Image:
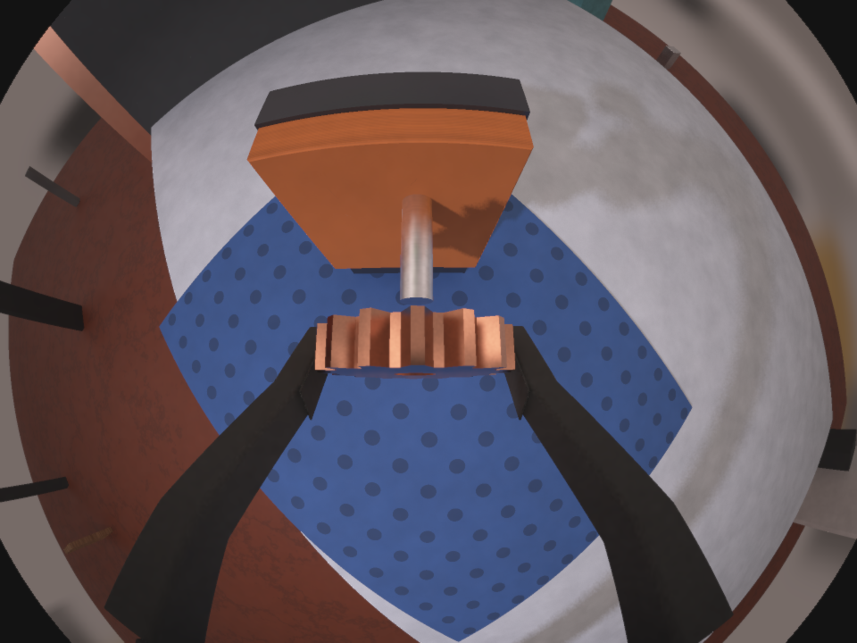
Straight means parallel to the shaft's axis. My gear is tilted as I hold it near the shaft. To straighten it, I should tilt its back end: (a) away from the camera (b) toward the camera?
a
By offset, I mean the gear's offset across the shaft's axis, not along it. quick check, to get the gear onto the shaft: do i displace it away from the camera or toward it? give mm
away from the camera, 16 mm
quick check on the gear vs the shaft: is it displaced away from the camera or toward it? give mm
toward the camera, 16 mm
